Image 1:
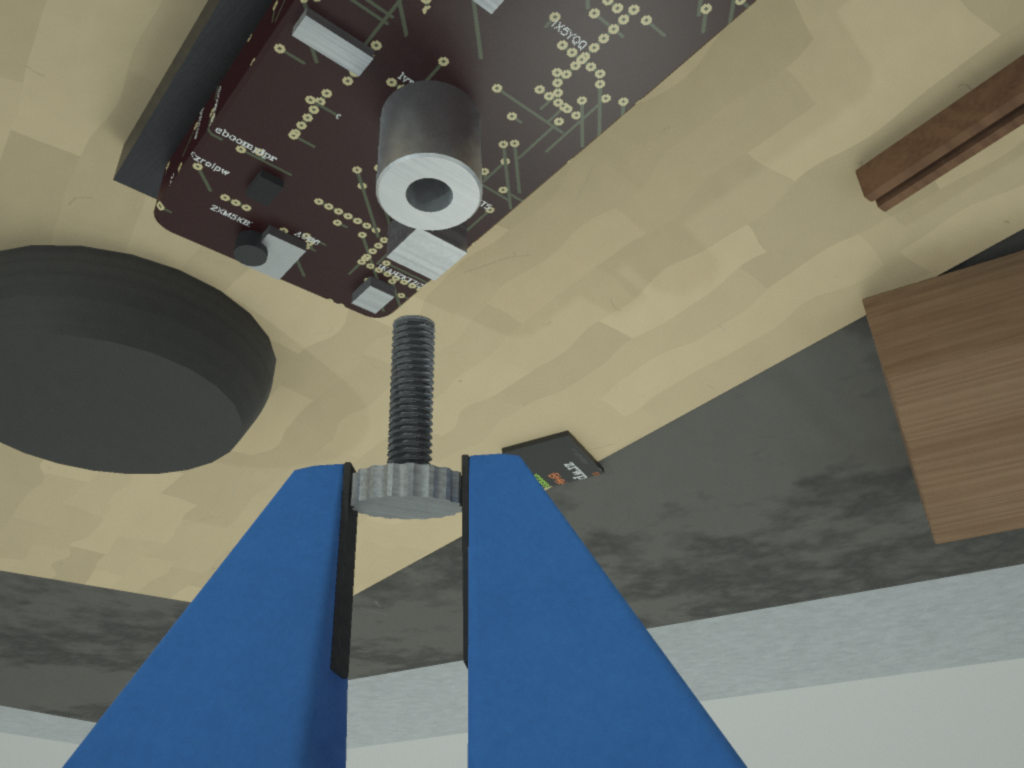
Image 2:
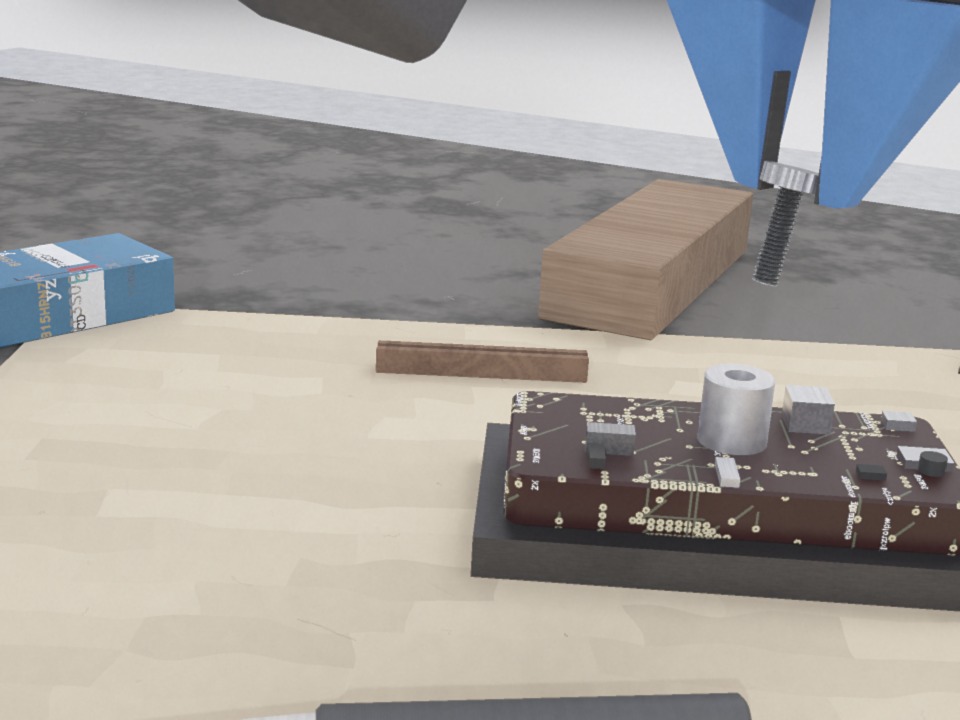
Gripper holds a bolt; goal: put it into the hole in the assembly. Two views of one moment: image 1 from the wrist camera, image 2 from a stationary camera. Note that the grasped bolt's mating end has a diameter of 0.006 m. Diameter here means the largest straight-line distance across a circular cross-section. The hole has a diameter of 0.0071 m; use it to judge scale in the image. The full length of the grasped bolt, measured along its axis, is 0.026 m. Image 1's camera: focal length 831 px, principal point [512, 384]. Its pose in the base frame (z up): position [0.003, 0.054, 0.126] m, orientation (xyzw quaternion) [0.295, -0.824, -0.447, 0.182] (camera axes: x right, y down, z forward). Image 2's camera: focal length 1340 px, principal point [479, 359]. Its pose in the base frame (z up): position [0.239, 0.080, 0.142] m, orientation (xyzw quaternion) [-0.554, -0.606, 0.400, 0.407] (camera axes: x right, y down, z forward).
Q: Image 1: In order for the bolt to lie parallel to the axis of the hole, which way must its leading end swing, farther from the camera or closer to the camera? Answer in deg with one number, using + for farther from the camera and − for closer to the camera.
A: 12
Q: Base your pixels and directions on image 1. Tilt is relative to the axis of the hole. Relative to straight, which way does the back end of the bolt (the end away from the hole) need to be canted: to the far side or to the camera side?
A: Camera side
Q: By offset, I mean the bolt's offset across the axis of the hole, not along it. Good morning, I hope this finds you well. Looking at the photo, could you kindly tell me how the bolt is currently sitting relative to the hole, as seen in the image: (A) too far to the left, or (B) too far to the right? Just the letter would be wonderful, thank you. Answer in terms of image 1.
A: A
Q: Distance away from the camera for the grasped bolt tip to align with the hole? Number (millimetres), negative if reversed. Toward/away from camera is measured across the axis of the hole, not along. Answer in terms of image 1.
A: -2.2
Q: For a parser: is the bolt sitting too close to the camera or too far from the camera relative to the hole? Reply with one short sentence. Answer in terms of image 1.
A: It is too far from the camera.
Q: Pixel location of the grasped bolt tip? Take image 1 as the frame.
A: [414, 323]
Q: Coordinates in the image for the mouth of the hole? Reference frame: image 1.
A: [429, 195]
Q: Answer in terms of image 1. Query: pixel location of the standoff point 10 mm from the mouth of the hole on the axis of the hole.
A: [428, 245]
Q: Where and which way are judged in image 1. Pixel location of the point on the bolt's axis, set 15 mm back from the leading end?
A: [410, 426]
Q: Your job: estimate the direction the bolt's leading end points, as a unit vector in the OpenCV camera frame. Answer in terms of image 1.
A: [-0.01, -0.94, 0.35]
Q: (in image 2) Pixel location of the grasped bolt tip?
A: [764, 282]
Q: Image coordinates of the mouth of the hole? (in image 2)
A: [740, 375]
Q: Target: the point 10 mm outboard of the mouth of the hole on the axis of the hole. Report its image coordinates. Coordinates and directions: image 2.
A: [745, 334]
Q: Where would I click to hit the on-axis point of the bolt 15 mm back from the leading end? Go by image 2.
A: [783, 217]
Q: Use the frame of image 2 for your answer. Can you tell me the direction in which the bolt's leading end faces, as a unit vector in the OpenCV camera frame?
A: [-0.22, 0.94, 0.24]
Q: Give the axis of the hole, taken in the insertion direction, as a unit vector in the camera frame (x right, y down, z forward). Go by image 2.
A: [-0.05, 0.94, 0.35]
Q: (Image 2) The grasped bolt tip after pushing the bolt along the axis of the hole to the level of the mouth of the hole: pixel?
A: [752, 376]
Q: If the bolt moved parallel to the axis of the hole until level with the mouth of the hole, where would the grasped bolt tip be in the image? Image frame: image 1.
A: [418, 205]
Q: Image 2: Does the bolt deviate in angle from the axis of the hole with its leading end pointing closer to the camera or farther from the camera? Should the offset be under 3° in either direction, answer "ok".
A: closer
